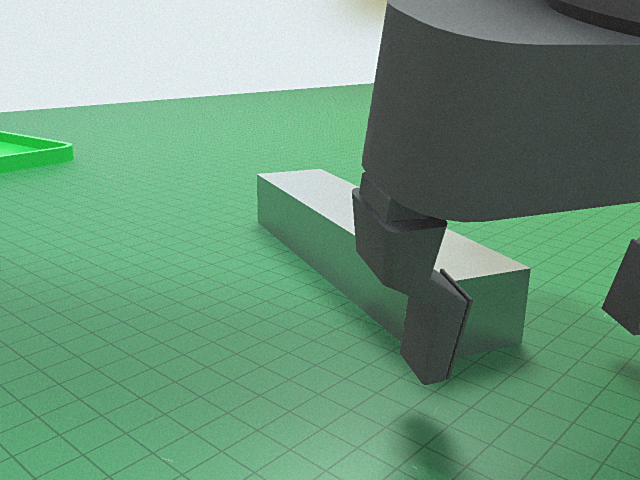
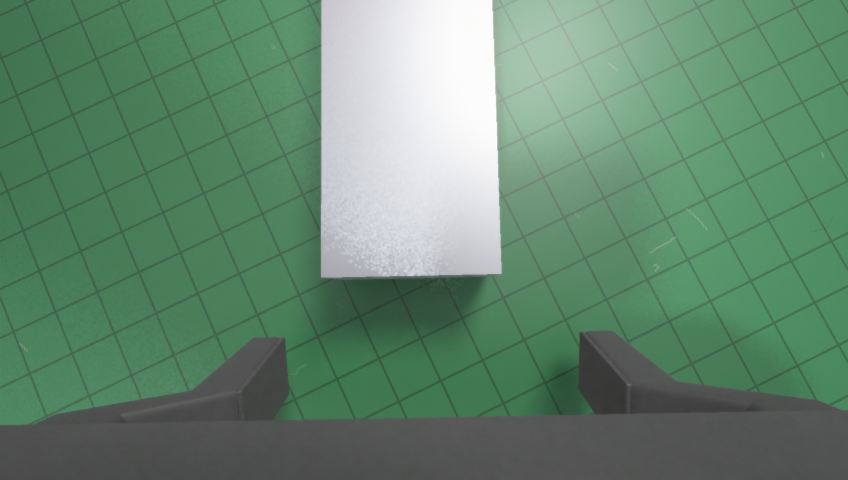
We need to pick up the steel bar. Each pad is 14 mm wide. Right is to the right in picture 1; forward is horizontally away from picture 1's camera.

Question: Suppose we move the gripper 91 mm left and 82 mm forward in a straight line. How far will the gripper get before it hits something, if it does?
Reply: About 46 mm
